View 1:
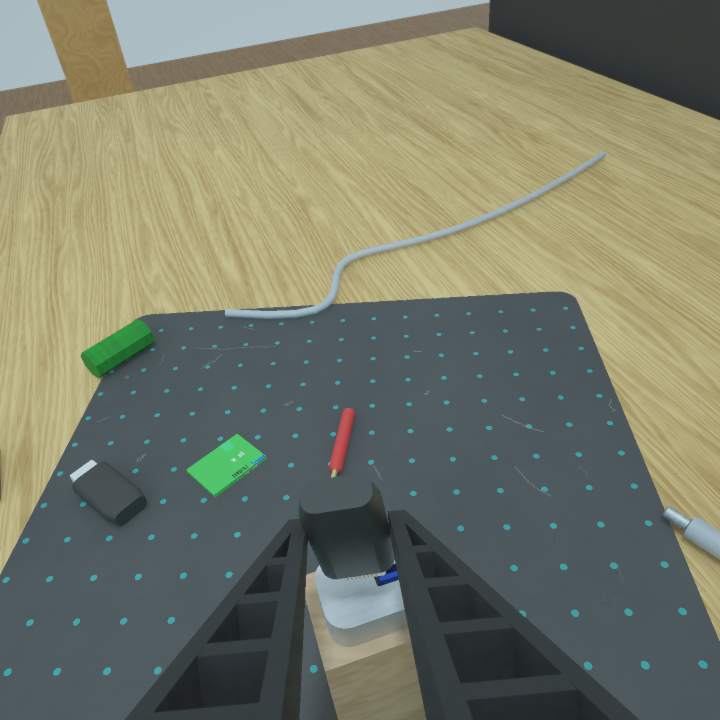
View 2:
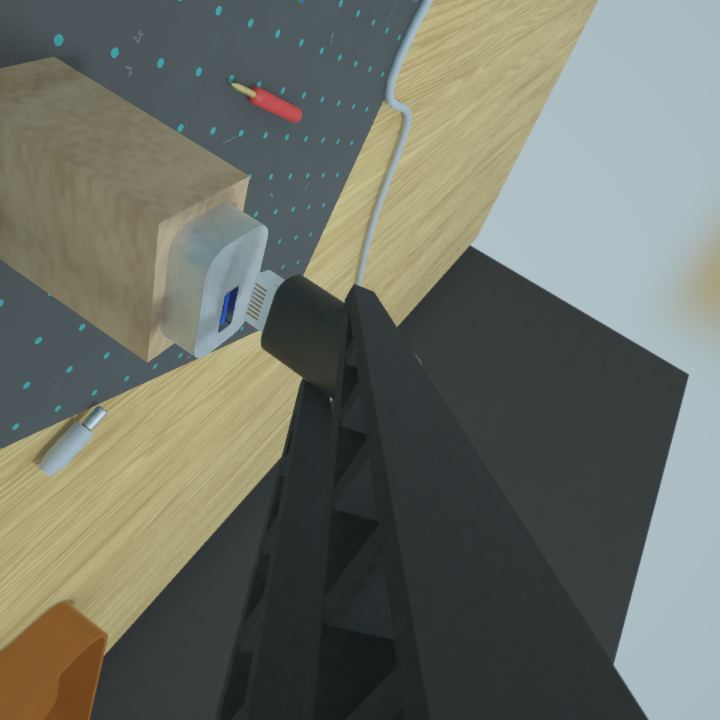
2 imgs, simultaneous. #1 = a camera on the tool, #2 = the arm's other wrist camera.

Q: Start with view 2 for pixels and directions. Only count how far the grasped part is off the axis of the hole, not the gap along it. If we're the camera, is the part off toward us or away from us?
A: toward us

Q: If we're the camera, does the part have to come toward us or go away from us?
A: away from us

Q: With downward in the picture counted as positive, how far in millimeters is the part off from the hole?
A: -7 mm

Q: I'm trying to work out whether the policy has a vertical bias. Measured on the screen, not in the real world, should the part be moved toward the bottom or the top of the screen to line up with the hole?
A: Bottom

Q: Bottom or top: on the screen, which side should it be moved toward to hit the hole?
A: bottom

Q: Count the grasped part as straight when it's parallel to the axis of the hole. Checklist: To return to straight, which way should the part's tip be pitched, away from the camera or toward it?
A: The tip should be pitched 9.1° toward the camera.

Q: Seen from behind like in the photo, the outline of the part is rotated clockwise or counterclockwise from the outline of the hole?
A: clockwise

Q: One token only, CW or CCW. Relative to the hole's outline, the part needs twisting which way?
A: CCW

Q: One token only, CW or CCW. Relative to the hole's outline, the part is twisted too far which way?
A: CW
